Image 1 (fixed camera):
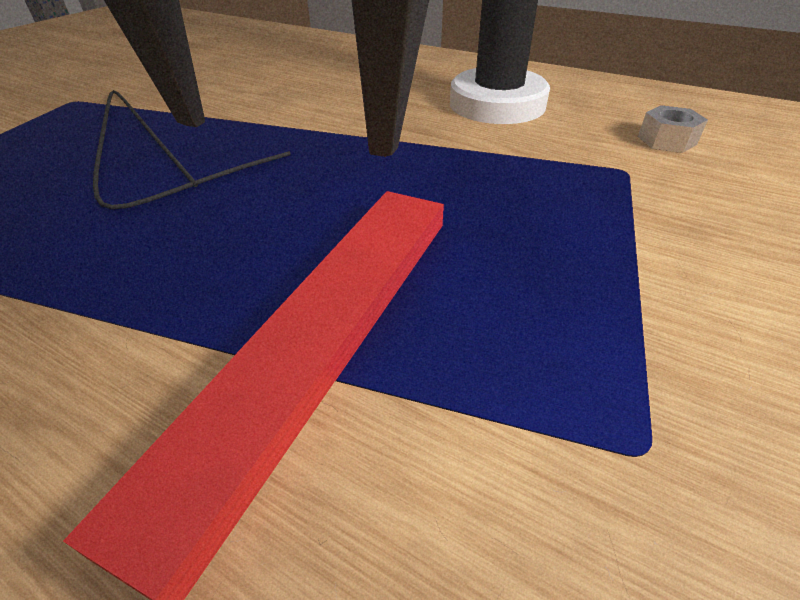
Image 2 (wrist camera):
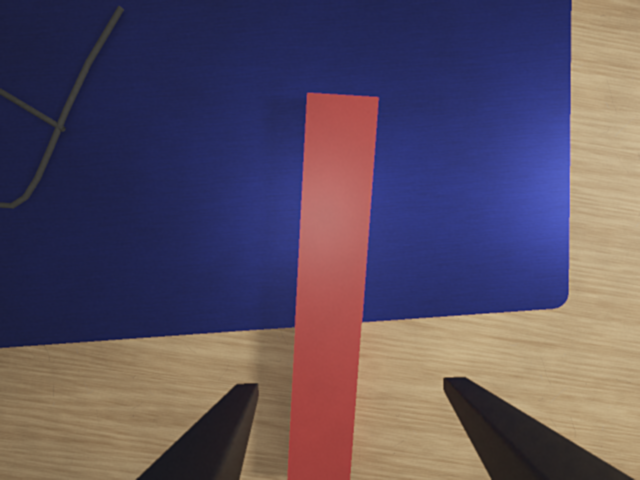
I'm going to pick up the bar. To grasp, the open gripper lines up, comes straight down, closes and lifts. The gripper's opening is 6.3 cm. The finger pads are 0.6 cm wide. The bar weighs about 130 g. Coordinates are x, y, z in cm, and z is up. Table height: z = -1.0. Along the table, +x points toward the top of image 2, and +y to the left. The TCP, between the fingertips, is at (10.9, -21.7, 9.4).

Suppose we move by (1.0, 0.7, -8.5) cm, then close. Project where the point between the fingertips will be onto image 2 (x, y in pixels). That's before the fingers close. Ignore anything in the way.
(324, 293)

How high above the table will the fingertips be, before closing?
1.9 cm

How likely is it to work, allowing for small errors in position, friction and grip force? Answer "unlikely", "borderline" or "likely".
unlikely
